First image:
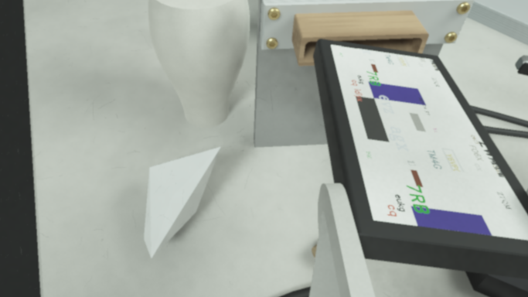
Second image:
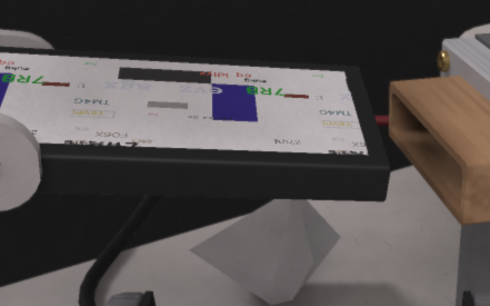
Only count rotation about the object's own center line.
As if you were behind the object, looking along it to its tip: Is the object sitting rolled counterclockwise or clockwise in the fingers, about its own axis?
clockwise
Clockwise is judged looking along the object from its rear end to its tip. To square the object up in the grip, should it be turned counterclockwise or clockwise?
counterclockwise
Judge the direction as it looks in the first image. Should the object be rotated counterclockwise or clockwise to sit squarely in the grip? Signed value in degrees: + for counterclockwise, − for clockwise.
8
